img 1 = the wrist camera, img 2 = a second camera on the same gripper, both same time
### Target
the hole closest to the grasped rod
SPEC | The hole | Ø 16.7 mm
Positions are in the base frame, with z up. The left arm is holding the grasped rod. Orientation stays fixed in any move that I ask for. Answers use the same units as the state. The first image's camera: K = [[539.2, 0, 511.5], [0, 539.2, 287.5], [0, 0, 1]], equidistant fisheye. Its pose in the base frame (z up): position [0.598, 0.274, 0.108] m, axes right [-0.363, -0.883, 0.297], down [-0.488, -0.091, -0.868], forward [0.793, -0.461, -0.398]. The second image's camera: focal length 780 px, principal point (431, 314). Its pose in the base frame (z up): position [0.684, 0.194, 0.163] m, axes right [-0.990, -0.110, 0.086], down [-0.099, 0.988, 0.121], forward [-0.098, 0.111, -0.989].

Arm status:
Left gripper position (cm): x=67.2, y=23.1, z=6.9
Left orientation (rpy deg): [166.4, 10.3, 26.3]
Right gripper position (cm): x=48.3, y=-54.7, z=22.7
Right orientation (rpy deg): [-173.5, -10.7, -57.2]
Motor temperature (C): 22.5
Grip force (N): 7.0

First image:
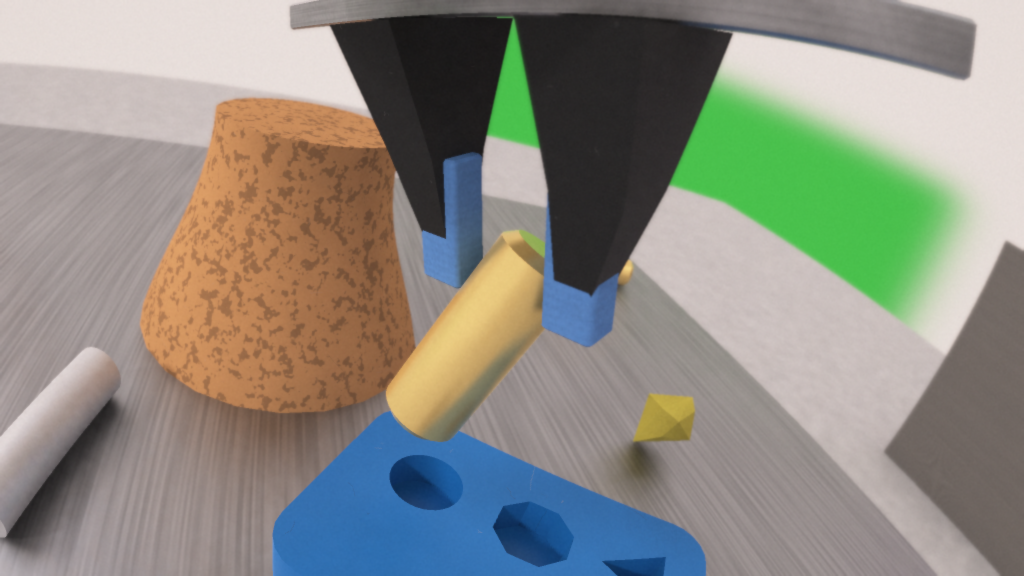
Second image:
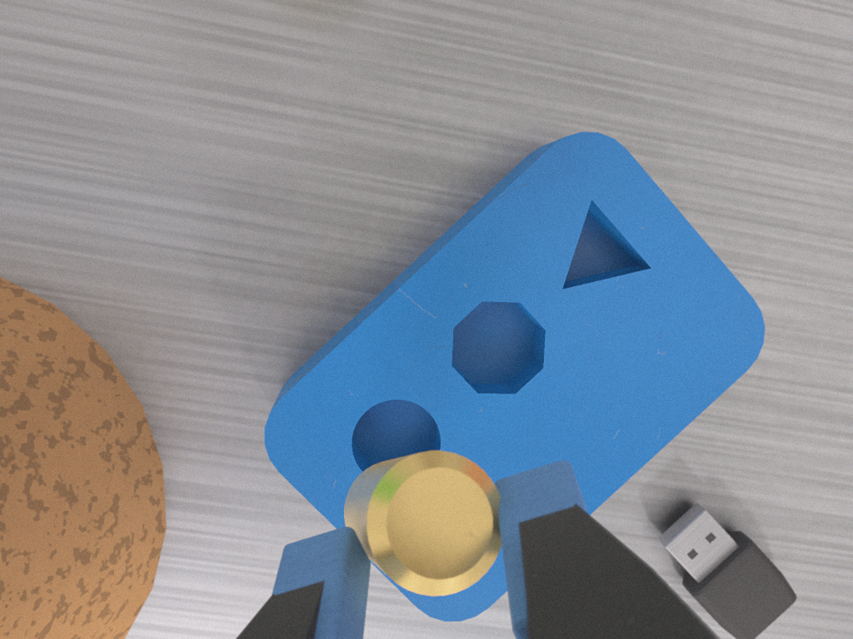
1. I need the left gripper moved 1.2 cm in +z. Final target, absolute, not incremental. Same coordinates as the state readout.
x=67.2, y=23.1, z=8.1

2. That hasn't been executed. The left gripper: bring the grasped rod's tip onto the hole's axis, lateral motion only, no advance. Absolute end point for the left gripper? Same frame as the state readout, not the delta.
x=67.1, y=22.5, z=6.9
